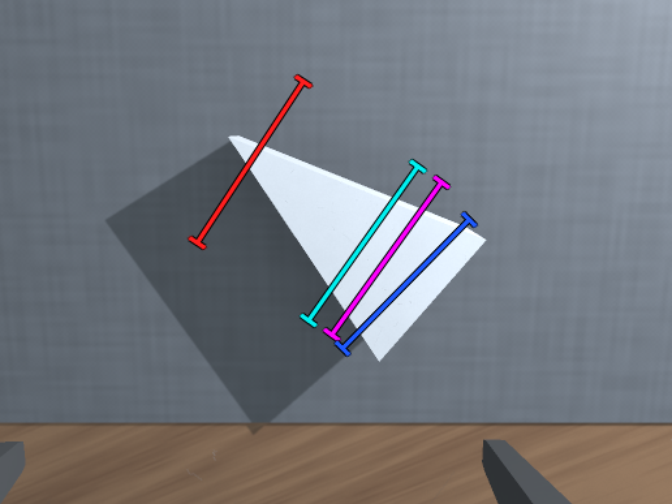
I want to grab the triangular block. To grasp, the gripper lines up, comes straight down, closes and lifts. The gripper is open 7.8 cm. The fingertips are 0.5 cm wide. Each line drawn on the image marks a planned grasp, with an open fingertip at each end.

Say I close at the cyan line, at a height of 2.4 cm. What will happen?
It's held firmly, and lifts cleanly.
